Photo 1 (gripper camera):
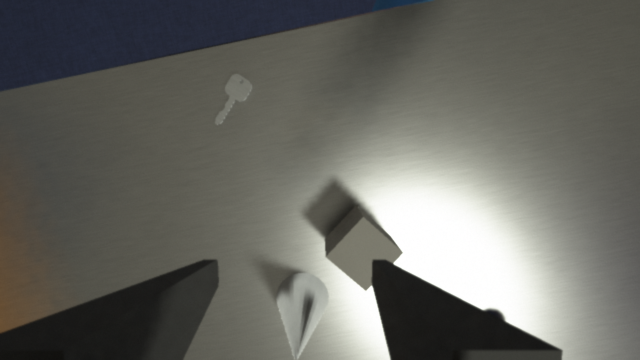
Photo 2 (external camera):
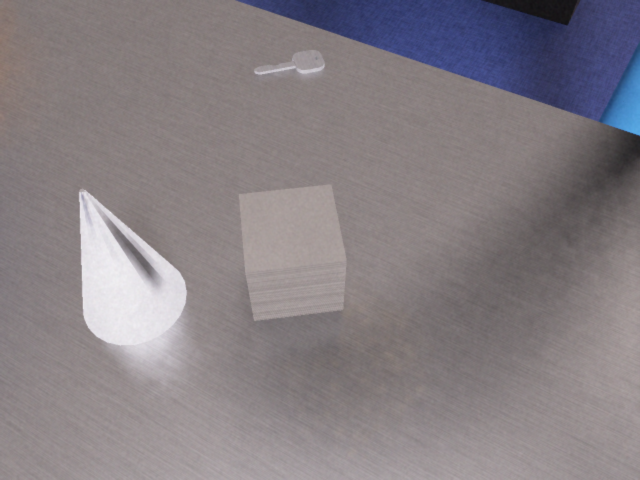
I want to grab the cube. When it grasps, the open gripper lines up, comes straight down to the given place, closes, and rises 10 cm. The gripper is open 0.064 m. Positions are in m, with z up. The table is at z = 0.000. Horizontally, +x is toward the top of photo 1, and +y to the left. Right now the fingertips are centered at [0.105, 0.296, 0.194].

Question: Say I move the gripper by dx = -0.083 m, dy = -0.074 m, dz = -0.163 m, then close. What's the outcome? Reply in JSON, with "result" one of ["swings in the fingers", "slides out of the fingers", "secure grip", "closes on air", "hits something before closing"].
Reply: {"result": "hits something before closing"}

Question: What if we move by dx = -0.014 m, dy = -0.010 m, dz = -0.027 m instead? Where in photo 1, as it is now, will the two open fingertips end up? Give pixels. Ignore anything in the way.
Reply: [256, 274] and [380, 274]

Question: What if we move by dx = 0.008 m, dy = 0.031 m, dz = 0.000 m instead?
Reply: [142, 254] and [297, 254]
